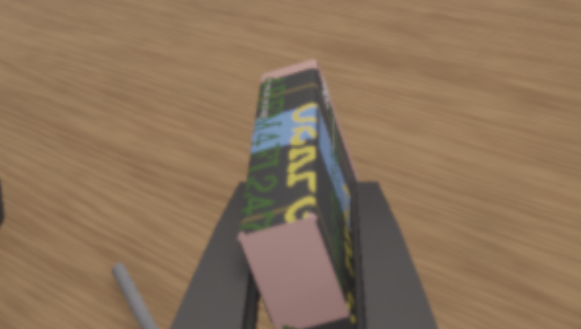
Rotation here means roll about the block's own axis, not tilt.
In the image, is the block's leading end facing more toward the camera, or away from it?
Away
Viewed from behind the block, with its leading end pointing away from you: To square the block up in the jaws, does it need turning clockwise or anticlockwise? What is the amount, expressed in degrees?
Clockwise, 18 deg
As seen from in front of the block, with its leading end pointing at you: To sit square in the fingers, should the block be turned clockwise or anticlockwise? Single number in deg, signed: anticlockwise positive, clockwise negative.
18
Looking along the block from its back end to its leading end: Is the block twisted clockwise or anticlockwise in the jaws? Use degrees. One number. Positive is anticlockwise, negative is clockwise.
18
